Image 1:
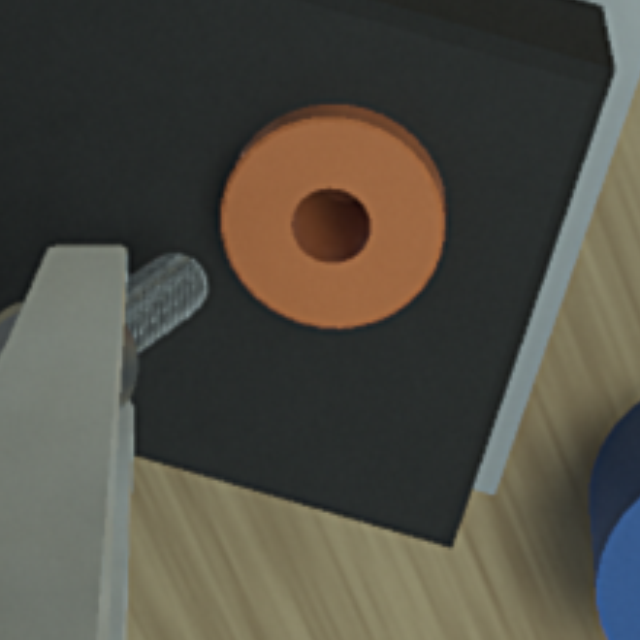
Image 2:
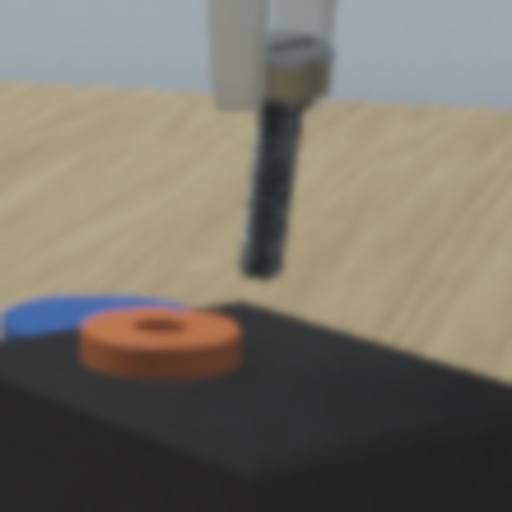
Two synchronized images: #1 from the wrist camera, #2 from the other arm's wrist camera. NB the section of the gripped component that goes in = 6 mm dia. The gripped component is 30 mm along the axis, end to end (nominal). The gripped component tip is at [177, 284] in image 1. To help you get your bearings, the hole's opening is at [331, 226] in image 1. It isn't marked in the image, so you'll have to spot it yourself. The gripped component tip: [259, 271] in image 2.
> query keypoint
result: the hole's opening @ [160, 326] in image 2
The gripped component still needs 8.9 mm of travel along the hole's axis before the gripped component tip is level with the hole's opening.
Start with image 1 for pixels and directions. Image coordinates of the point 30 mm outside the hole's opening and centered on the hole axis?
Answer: [295, 356]
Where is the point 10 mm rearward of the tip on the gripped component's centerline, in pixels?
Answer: [138, 310]
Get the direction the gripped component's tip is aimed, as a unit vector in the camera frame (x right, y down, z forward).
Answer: [0.27, -0.19, 0.94]
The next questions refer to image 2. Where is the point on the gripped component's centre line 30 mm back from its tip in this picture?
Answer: [289, 47]
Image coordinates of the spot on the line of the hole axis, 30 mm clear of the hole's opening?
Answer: [172, 98]
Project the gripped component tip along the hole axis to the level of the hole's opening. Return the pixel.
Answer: [255, 339]
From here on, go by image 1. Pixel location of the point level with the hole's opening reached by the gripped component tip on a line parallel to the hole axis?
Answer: [193, 249]
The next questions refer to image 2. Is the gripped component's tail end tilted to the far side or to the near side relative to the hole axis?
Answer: near side
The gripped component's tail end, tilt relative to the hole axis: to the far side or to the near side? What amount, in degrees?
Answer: near side, 12°
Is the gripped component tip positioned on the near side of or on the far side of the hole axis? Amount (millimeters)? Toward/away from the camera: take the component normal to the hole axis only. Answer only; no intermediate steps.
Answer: near side, 5 mm
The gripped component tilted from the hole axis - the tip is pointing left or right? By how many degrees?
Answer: left, 3°
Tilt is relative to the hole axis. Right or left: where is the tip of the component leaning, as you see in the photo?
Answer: left
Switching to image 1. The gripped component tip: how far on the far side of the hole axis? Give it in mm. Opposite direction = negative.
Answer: 7
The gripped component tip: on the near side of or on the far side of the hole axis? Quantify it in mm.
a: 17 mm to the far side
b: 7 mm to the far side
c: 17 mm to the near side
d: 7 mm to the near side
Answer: b
